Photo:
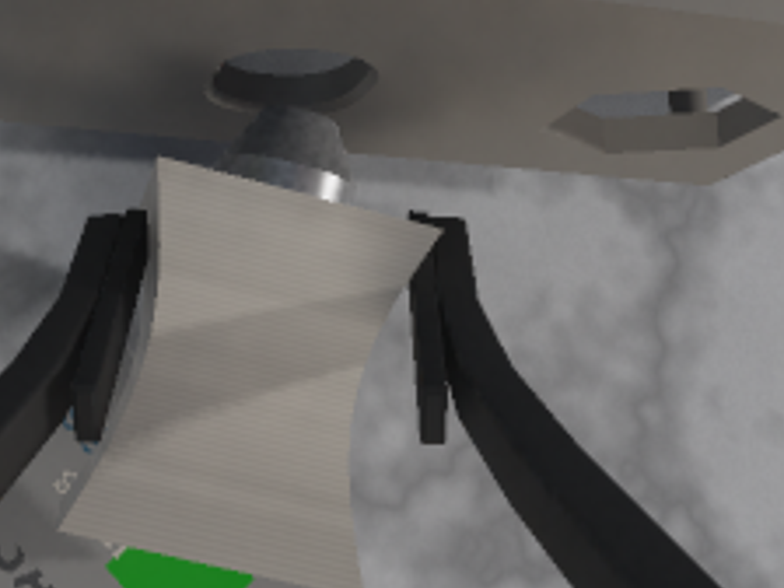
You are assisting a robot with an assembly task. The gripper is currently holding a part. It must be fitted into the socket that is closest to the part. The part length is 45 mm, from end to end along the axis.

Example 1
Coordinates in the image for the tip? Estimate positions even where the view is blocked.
(298, 119)
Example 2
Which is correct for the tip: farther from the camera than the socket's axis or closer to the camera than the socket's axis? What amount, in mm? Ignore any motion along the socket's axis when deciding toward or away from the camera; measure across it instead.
farther, 1.7 mm
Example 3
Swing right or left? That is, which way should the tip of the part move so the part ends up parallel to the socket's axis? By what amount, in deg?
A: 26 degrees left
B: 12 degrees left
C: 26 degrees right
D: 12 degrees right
B
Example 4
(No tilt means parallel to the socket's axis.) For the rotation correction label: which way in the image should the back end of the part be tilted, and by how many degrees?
Right, 12°
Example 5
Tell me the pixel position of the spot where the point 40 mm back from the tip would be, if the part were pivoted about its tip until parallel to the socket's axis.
(291, 504)
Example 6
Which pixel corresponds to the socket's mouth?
(290, 84)
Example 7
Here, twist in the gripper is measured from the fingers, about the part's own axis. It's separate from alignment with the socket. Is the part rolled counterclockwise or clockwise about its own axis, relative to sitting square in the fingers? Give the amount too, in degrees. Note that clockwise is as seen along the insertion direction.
clockwise, 11 degrees
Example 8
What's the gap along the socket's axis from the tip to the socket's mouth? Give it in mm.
3.4 mm
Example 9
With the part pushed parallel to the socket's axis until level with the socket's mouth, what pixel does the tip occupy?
(298, 89)
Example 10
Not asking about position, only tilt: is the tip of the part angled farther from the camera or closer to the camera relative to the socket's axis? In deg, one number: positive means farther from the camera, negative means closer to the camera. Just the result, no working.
-5
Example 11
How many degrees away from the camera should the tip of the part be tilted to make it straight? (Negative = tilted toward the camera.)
5°
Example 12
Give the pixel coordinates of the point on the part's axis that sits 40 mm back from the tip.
(207, 494)
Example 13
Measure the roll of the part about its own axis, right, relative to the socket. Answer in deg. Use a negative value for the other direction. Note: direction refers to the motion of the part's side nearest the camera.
-6
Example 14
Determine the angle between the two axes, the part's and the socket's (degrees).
13 degrees
